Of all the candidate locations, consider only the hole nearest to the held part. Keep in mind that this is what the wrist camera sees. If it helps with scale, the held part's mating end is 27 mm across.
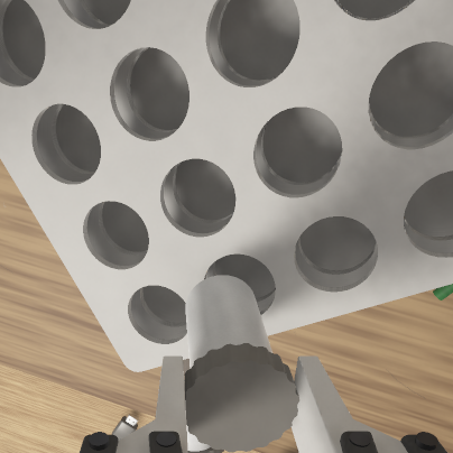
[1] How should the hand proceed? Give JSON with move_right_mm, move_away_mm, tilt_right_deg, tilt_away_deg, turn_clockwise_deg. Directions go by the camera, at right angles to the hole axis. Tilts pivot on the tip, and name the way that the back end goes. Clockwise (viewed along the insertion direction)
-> {"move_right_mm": 3.5, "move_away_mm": -7.4, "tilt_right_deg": -17, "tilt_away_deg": 7, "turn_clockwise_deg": 0}
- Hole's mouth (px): (238, 288)
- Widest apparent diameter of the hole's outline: 73 px
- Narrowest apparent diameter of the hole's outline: 65 px
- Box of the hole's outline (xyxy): [203, 254, 275, 320]
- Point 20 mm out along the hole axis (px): (227, 312)
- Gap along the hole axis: 5 mm
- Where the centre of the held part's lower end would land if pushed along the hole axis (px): (223, 299)
